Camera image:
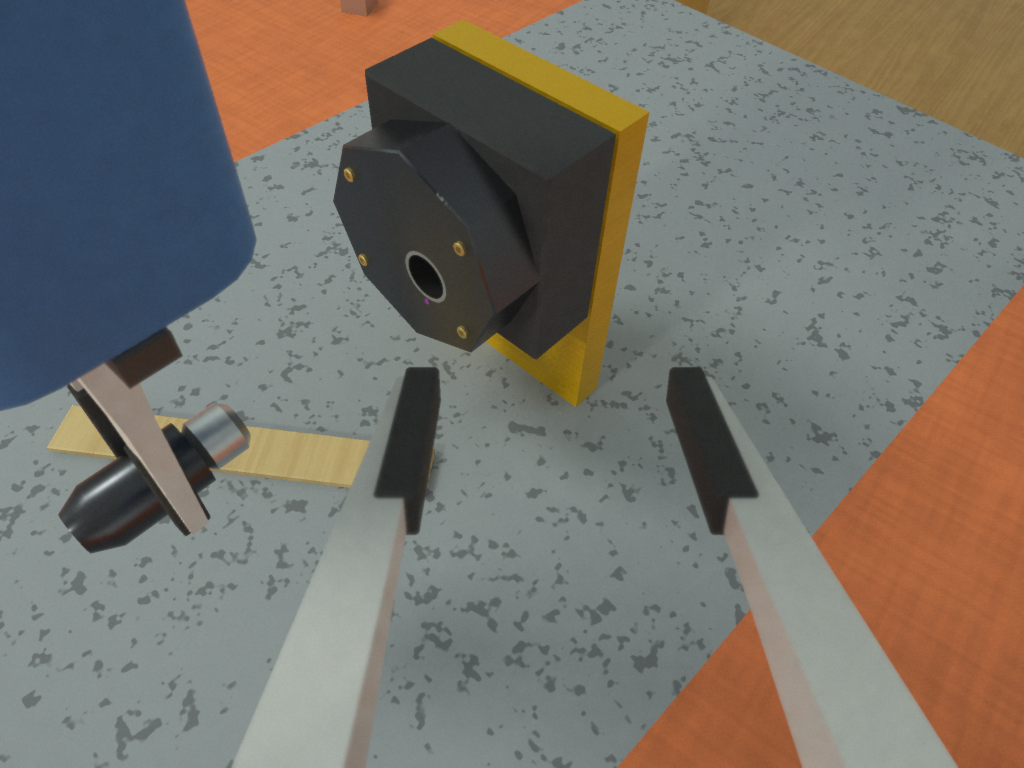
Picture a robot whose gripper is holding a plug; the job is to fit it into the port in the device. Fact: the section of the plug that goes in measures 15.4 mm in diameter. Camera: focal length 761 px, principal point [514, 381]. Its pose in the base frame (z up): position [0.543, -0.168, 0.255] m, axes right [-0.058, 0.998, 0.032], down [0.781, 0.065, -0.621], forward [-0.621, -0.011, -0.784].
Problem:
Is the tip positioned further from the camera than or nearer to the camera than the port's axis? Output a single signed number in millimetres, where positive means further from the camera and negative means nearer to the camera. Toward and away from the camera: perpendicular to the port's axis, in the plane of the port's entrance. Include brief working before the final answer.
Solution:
Tip at [238, 420], port at [425, 277]
Gap along the axis ≈ 70.8 mm
Pushed straight in, it lands at [427, 289]
Its miss has a component of 5.4 px further from the camera
Scale that way ≈ 1.47 px/mm
Offset = 5.4 / 1.47 = 3.7 mm
So: +3.7
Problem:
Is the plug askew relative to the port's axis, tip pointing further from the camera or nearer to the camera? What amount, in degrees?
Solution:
3 degrees nearer
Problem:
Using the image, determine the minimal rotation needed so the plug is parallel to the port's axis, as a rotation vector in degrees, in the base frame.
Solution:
[-2, -2, 2]
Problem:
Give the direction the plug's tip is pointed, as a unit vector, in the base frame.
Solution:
[-0.75, 0.66, 0.04]
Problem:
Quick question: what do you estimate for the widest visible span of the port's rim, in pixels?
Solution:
51
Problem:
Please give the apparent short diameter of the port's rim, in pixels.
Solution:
23
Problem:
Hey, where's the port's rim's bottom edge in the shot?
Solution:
[440, 297]
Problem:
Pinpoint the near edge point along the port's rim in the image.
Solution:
[435, 270]
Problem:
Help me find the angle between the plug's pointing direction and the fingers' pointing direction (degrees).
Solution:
93
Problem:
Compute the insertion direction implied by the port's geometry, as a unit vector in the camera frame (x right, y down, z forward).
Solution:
[0.67, -0.57, 0.47]
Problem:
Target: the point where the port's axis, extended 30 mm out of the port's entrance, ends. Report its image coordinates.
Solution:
[351, 328]
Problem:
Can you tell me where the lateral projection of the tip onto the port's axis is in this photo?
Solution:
[232, 409]
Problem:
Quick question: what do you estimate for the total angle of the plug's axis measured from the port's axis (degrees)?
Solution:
3
